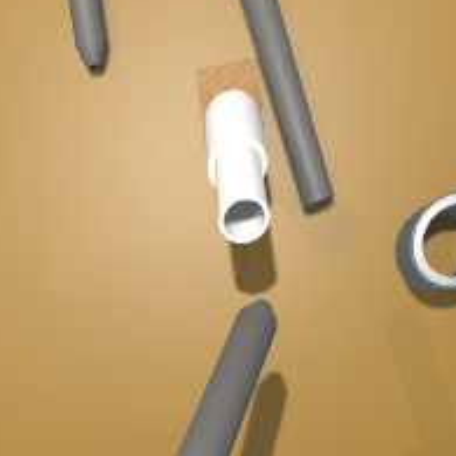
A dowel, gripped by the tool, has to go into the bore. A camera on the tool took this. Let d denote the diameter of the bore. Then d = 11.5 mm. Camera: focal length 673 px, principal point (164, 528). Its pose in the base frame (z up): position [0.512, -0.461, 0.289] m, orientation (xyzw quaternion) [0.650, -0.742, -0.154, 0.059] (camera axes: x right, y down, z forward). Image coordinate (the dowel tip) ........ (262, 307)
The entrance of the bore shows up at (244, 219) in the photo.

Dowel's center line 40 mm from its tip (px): (218, 419)
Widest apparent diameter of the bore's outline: 43 px
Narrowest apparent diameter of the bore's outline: 38 px
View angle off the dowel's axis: 38 degrees
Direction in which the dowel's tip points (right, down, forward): [0.32, -0.79, 0.53]
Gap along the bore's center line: 34.6 mm
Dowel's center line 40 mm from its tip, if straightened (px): (278, 423)
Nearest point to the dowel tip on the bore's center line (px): (253, 297)
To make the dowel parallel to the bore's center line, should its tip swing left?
Yes
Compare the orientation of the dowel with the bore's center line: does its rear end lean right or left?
Left
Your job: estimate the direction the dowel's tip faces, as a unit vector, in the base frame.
[0.54, -0.32, -0.78]
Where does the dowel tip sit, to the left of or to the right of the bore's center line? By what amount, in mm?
Right, 1.9 mm
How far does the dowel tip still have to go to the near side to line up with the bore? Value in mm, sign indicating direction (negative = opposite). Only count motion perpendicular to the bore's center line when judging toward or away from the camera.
3.5
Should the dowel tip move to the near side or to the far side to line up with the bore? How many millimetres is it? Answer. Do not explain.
Near side, 3.5 mm
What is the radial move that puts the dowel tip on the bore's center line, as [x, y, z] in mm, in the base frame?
[2.7, 2.0, 2.1]
